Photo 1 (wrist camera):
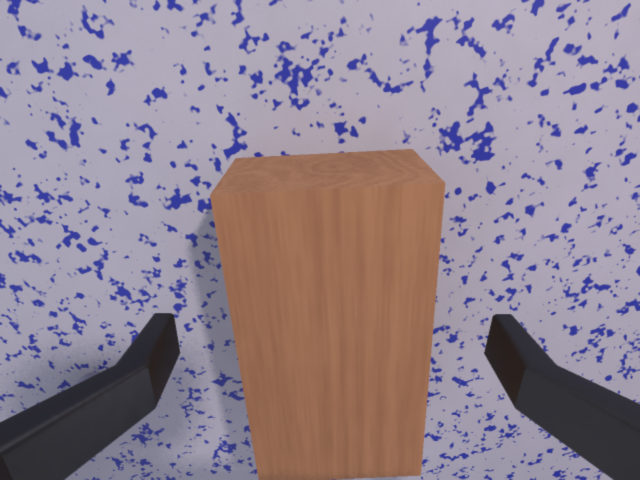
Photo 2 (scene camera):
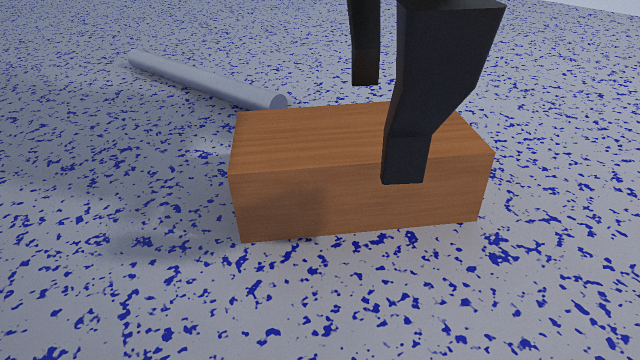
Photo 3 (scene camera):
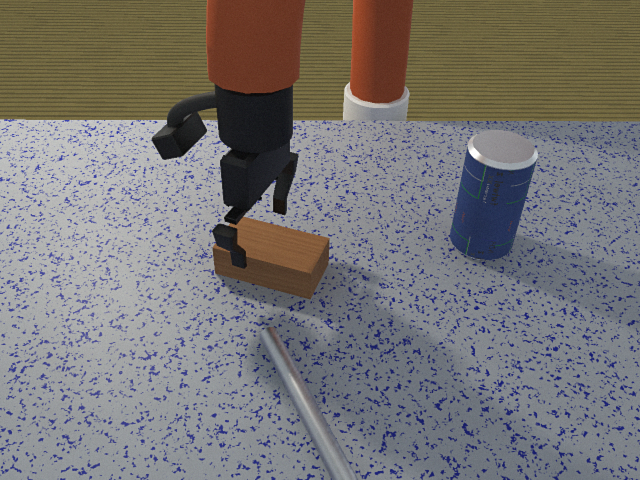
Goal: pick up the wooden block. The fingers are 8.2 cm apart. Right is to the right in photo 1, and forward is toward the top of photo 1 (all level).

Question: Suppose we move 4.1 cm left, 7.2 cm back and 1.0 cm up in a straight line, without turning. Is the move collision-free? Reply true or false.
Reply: true
